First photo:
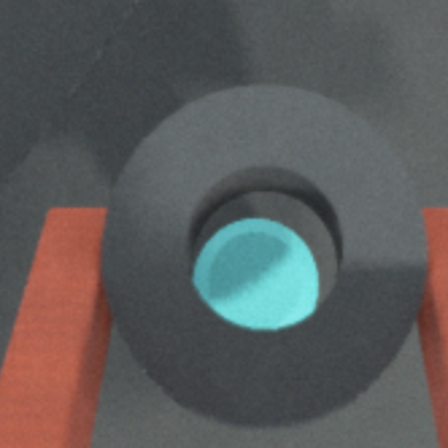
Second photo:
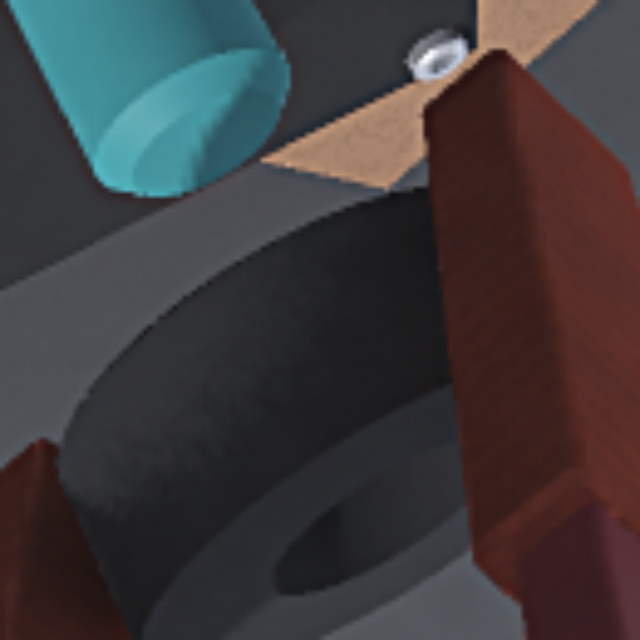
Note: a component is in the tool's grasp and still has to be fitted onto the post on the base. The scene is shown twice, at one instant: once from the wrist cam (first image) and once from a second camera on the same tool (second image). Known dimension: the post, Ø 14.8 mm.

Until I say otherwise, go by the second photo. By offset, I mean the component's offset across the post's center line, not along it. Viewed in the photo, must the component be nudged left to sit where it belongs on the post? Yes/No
No
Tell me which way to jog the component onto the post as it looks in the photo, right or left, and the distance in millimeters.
Right, 1 millimeter
